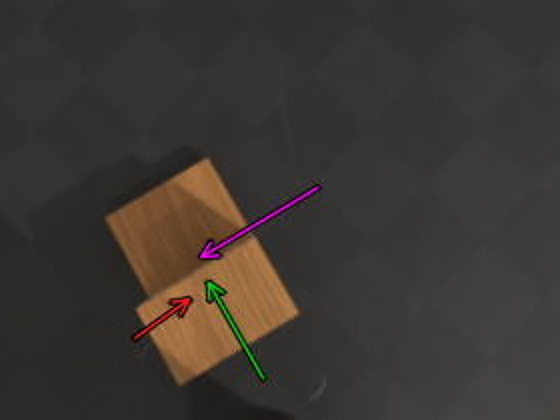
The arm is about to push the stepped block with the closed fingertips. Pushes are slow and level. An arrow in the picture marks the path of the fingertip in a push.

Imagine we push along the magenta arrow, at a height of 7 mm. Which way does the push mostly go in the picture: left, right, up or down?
left

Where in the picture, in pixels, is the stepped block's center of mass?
[211, 288]

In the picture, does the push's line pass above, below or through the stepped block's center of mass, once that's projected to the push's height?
Above it

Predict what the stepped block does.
It slides, and turns counterclockwise by about 20° (seen from above).
